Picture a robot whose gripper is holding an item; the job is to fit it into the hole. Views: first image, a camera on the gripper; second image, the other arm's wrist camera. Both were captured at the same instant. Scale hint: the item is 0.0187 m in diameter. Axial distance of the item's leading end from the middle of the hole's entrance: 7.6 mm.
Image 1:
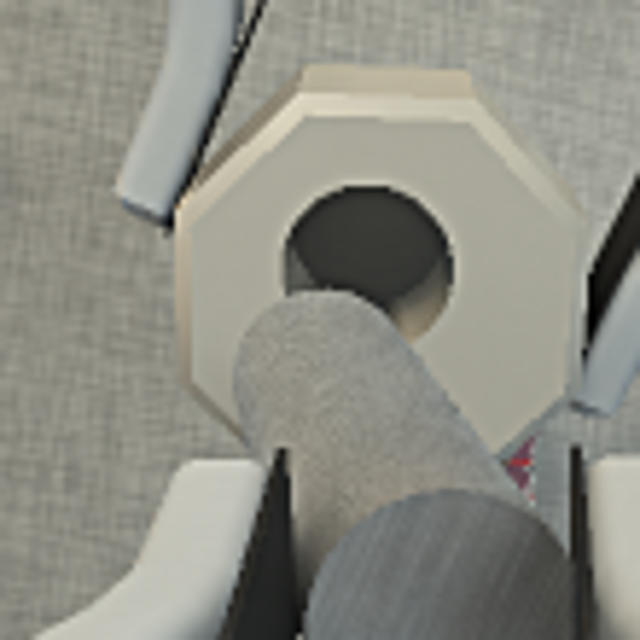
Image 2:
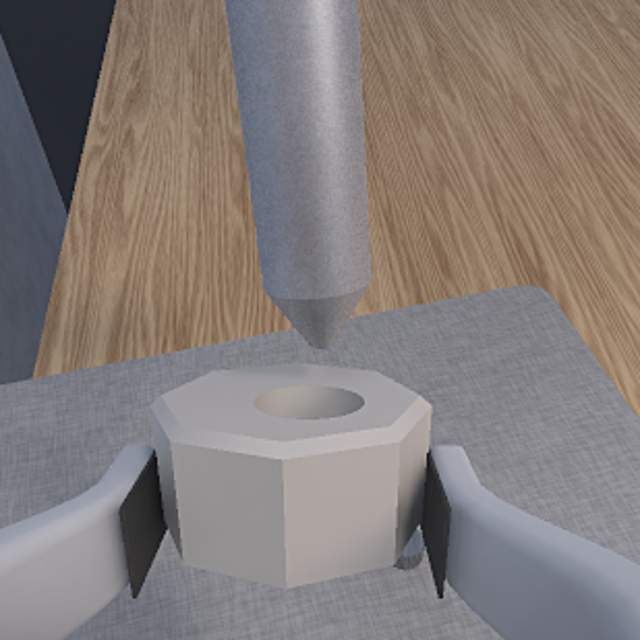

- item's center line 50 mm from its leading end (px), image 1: [369, 472]
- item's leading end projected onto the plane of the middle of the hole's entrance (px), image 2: [323, 385]
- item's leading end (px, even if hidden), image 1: [312, 357]
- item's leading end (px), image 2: [322, 344]
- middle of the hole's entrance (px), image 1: [367, 271]
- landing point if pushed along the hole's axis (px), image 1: [314, 338]
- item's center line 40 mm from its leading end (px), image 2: [299, 87]
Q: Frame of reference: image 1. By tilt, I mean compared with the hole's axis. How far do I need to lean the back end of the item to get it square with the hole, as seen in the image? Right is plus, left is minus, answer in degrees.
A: -8°
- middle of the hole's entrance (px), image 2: [309, 401]
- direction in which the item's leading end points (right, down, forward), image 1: [-0.18, -0.33, 0.92]
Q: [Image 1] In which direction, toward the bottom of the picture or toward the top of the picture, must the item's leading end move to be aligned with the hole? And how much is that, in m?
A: up, 0.0077 m
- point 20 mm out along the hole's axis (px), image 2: [307, 281]
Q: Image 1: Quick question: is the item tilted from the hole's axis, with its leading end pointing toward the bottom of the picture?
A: yes
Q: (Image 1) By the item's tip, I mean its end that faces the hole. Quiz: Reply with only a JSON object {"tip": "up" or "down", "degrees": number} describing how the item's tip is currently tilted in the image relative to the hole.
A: {"tip": "down", "degrees": 5}
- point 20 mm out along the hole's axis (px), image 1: [366, 318]
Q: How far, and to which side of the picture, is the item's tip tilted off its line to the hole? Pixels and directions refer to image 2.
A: 5° to the right
